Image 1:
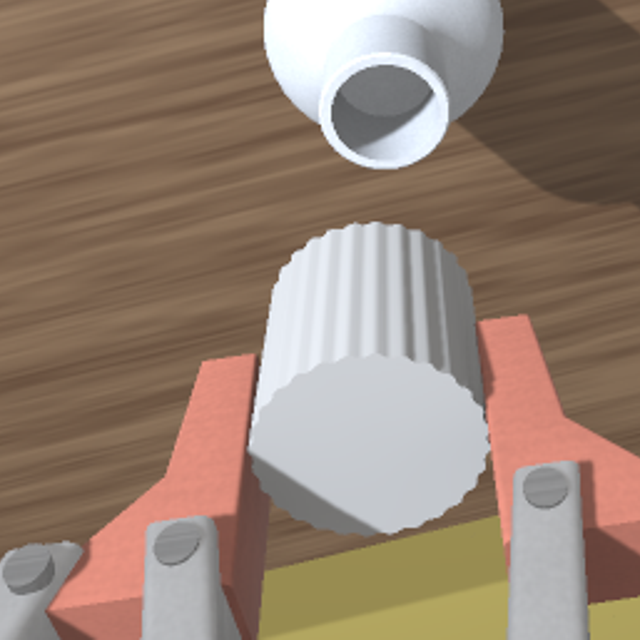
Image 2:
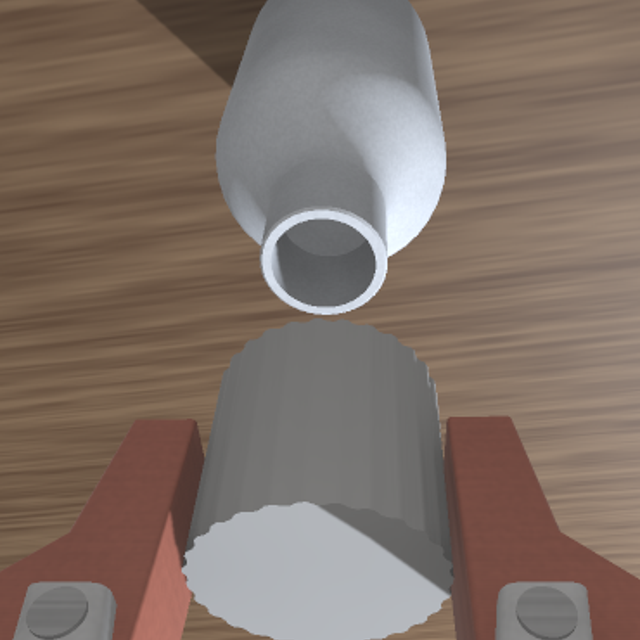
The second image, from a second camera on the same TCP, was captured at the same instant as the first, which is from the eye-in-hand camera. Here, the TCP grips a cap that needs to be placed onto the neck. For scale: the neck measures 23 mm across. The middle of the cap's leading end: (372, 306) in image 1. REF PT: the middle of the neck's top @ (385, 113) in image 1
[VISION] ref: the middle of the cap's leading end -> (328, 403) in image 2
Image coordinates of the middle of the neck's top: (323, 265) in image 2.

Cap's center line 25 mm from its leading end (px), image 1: (371, 442)
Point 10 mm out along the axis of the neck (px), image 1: (385, 141)
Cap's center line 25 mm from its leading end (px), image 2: (319, 574)
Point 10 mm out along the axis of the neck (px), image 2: (320, 299)
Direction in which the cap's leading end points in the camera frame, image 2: [0.02, -0.71, 0.70]
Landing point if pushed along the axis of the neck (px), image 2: (338, 227)
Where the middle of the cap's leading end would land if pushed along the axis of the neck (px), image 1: (374, 154)
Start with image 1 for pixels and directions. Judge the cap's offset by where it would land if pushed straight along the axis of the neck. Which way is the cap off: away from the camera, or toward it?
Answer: away
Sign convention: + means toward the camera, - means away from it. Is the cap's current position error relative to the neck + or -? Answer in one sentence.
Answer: The error is -.
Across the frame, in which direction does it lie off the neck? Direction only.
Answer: left
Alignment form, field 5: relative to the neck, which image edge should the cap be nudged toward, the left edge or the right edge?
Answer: Right edge
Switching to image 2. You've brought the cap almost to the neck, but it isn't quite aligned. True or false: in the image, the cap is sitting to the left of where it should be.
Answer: False
